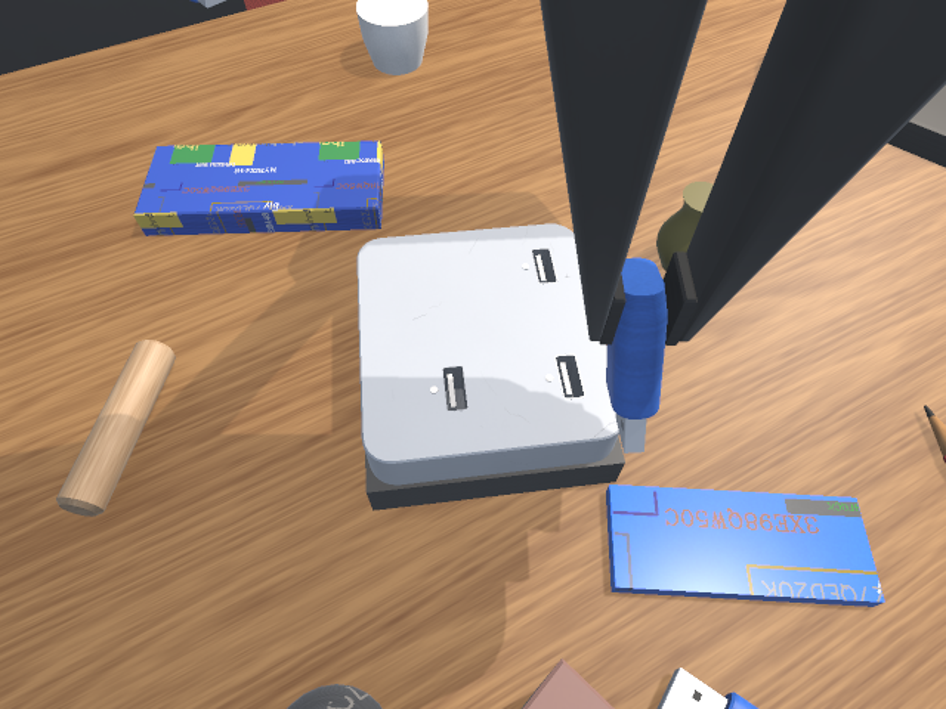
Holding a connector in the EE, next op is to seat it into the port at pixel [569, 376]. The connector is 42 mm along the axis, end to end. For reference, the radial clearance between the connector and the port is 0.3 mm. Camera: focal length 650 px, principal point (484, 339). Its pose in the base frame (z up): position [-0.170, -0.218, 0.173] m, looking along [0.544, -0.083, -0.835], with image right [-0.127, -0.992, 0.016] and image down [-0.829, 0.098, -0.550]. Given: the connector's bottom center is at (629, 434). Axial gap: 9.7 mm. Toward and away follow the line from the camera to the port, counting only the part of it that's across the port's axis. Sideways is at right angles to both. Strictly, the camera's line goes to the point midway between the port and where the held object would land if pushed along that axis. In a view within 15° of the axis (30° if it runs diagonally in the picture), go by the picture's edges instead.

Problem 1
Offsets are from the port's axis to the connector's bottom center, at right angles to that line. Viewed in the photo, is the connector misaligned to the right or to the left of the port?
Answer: Right
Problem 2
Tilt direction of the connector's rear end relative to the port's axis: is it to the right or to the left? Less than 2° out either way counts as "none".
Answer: left
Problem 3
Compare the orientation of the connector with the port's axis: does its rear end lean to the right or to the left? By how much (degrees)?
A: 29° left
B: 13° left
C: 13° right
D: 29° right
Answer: B
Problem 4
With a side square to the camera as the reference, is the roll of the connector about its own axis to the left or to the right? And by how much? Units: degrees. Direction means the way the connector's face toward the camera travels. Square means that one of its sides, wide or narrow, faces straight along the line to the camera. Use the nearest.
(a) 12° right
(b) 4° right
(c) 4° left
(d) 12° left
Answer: a
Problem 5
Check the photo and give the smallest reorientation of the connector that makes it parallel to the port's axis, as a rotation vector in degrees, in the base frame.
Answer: [3, -21, 0]
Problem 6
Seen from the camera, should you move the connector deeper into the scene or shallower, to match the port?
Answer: Deeper
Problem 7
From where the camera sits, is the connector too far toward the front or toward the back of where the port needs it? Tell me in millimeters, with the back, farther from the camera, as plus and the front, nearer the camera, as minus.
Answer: -15.3 mm
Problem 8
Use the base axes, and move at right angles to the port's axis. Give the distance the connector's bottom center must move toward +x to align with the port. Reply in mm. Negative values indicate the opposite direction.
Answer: +22.1
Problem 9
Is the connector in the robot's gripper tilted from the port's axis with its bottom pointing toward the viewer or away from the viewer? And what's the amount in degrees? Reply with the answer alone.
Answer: 17° toward
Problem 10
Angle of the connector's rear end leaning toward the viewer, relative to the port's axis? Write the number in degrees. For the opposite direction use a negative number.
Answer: -17
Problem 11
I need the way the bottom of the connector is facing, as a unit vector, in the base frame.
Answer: [-0.36, -0.06, -0.93]
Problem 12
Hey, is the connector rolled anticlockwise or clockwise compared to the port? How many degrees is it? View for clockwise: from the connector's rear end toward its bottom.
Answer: 7° clockwise
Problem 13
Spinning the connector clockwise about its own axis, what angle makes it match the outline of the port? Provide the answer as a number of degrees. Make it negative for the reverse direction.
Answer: -7
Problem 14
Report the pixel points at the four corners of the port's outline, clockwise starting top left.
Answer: (555, 356), (574, 354), (584, 396), (564, 398)
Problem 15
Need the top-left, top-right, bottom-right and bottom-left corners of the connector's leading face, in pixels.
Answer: (615, 417), (634, 416), (644, 452), (623, 454)
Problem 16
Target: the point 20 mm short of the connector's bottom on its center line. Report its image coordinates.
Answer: (633, 365)
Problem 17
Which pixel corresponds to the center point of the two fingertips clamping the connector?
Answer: (633, 321)
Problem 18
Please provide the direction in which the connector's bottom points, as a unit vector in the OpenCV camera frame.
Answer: [0.09, 0.81, 0.58]
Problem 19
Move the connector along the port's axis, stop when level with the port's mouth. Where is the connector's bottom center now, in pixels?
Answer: (621, 451)
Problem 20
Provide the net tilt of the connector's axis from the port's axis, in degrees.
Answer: 22
